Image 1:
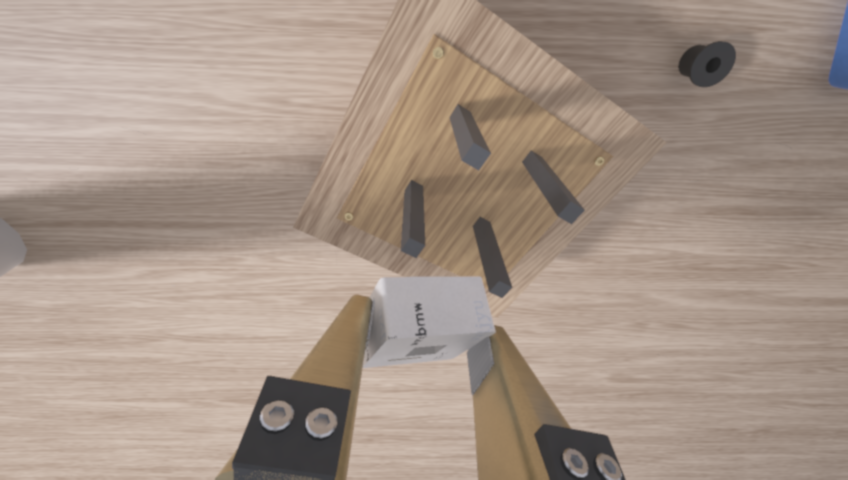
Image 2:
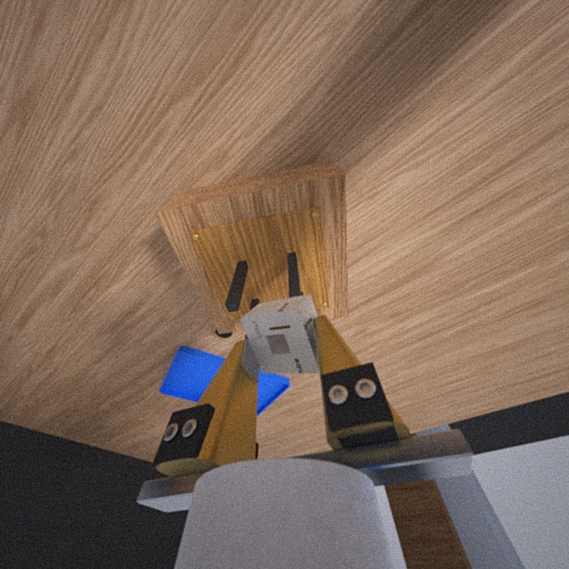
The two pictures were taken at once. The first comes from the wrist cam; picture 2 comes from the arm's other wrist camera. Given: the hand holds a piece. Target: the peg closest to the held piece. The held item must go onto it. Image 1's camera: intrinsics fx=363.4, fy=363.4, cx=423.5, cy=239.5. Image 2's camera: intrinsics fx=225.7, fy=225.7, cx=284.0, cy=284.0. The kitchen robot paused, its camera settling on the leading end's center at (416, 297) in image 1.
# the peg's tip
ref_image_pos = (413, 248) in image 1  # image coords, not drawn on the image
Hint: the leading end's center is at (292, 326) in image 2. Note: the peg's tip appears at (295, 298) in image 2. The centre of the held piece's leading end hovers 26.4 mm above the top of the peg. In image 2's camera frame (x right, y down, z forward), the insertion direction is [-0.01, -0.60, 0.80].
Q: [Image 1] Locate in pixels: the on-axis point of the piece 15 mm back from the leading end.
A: (423, 339)
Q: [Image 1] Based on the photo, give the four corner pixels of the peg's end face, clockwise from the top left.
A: (409, 237), (425, 245), (416, 258), (400, 251)
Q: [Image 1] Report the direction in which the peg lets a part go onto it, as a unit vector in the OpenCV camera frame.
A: [-0.02, -0.55, 0.84]
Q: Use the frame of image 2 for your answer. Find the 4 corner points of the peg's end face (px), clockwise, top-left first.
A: (288, 295), (300, 293), (301, 302), (290, 303)
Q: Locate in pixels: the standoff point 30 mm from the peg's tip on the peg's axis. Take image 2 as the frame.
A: (297, 332)
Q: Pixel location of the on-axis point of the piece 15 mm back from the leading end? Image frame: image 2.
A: (281, 340)
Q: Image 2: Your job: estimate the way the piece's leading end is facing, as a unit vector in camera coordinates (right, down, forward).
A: [0.41, -0.33, 0.85]
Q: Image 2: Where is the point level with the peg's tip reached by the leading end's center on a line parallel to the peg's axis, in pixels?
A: (290, 297)
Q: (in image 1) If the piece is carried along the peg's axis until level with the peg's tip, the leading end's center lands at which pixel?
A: (416, 254)
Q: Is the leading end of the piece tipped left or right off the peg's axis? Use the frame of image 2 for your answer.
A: Right
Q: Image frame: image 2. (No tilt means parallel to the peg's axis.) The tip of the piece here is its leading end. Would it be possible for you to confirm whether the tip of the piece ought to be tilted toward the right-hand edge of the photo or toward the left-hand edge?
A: It ought to be tilted toward the left-hand edge.
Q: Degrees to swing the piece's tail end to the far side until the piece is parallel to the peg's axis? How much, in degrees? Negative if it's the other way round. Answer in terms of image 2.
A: 17
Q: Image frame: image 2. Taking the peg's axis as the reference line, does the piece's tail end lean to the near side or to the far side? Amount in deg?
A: Near side, 17 degrees
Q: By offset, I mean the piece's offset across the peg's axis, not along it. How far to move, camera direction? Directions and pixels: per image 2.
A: 1 mm away from the camera.
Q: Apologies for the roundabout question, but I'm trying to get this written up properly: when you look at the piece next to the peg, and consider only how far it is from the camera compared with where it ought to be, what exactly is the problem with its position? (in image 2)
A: It's too close to the camera
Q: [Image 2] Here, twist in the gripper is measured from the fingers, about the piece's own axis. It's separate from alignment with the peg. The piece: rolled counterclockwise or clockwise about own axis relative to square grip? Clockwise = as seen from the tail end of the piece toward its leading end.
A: Clockwise
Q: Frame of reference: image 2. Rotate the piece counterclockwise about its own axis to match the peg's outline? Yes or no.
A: No
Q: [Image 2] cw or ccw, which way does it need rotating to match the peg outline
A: cw
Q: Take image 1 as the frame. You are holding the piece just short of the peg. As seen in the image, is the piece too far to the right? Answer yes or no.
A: Yes
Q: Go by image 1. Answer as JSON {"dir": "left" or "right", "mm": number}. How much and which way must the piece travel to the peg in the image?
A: {"dir": "left", "mm": 2}
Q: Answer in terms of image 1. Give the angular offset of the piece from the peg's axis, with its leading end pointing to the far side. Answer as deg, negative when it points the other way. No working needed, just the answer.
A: -27
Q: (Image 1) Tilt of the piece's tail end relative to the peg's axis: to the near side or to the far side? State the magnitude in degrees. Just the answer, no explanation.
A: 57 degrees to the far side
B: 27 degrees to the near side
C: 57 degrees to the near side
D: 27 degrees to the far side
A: D
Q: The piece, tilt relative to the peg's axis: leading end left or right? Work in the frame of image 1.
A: Left
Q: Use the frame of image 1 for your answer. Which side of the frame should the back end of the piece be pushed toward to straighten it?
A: Left
